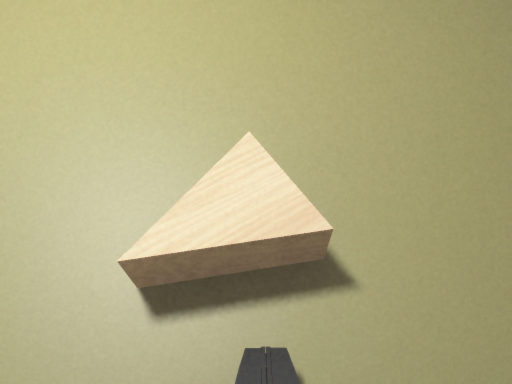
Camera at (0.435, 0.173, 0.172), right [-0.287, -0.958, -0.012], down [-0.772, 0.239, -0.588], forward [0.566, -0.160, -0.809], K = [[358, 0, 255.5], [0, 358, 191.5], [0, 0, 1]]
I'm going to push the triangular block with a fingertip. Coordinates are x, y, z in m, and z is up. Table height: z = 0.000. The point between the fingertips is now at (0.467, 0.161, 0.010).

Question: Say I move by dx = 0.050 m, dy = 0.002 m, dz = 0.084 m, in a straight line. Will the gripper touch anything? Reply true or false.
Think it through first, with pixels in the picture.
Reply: Path of the gripper's tip: (265, 354) to (212, 130)
Height above the table: 0.010 m to 0.094 m
Nothing is in the way.
Answer: false

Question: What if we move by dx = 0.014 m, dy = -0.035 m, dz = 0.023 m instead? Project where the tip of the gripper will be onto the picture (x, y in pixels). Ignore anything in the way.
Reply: (338, 279)

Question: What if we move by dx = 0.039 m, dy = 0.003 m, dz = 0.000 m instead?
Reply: (235, 273)
